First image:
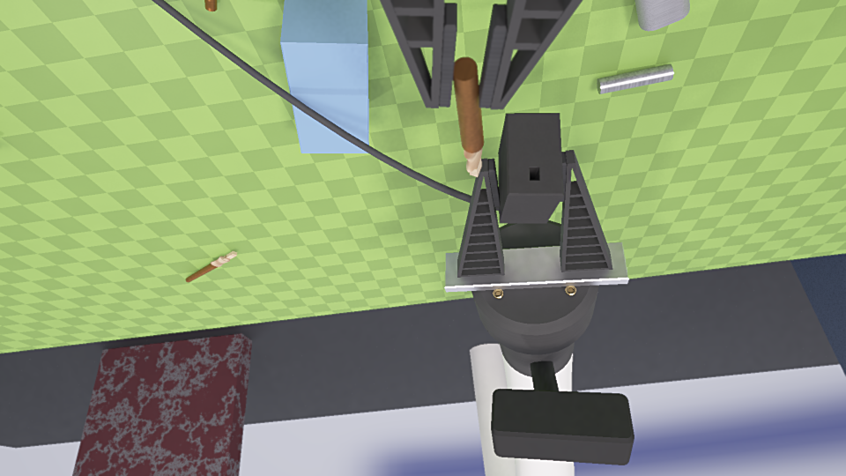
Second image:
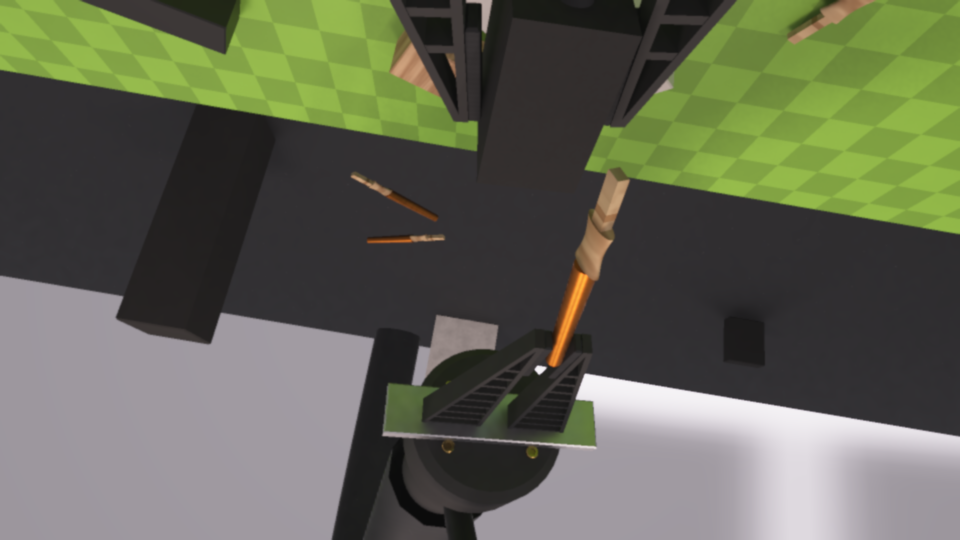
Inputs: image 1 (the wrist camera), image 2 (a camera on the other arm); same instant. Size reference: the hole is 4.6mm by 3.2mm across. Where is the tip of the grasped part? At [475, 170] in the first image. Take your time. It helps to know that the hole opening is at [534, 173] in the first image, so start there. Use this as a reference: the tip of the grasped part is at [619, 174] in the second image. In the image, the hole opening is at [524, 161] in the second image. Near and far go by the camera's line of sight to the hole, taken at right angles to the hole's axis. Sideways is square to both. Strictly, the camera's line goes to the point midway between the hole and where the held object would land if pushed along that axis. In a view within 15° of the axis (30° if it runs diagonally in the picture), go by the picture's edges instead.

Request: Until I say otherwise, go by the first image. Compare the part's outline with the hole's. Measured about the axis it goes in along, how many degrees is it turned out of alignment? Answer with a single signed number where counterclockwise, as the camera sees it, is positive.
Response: -20 degrees
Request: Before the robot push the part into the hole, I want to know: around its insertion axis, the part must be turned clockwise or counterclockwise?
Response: Counterclockwise
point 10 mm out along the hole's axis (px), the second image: [514, 195]
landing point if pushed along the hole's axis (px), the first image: [475, 171]
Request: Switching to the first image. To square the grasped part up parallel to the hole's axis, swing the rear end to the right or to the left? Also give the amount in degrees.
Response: right, 2°
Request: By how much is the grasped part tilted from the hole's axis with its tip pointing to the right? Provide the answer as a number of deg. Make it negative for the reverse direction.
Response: 2
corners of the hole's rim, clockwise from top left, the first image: [529, 167], [539, 167], [539, 180], [529, 180]
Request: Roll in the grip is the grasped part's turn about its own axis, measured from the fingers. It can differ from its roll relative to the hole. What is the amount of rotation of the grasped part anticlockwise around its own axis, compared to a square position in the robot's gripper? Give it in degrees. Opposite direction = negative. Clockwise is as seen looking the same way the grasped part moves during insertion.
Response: -19
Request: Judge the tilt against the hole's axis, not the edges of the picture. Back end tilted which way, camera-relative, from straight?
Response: Toward the camera.
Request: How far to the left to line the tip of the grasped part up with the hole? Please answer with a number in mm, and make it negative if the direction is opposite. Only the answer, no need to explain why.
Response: -18.8
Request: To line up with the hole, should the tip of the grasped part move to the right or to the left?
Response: right
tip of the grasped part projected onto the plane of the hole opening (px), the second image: [621, 170]
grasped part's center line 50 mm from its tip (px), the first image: [469, 110]
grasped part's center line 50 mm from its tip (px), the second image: [568, 318]
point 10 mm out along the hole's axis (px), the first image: [539, 161]
